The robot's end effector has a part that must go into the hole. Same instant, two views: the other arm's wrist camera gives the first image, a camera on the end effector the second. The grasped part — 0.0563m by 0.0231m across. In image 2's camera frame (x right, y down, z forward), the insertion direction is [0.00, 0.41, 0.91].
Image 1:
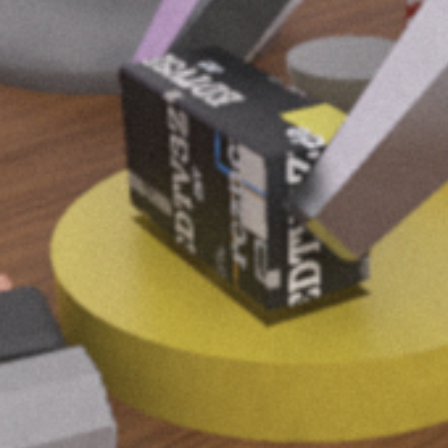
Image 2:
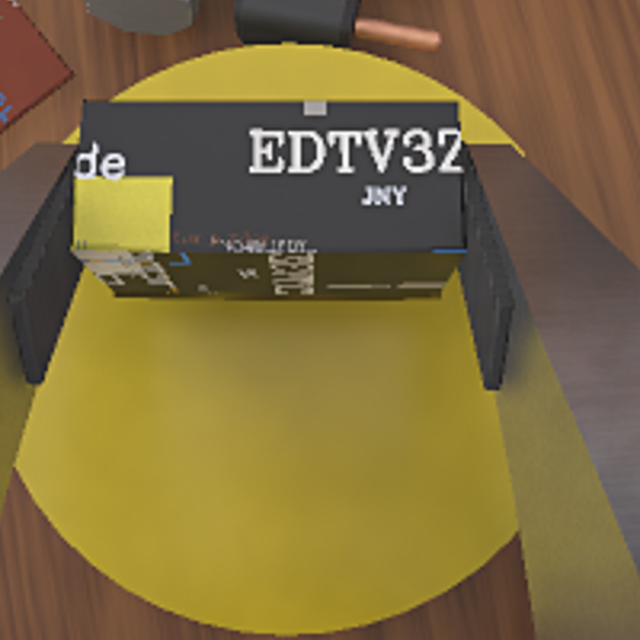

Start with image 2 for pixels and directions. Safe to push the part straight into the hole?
Yes. It's lined up and straight, so guide it straight in.

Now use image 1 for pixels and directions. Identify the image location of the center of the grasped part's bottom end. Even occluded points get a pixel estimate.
(243, 242)

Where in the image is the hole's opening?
(244, 253)

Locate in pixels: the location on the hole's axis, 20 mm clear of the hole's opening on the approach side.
(240, 161)

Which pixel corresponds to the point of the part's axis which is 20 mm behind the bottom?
(240, 148)

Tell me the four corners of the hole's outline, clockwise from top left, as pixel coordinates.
(128, 217), (225, 192), (372, 293), (267, 327)

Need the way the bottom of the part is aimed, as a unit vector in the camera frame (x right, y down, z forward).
[0.01, 0.81, 0.59]

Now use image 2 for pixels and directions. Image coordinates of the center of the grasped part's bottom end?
(275, 229)

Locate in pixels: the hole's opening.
(277, 233)

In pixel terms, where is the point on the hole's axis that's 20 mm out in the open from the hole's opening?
(272, 201)

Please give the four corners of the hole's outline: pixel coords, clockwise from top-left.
(122, 168), (436, 168), (441, 299), (113, 297)

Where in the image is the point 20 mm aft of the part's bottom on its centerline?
(270, 195)

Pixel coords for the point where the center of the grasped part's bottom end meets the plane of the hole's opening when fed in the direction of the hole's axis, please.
(276, 232)

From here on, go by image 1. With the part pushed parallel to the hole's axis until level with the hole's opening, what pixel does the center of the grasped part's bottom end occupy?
(244, 254)
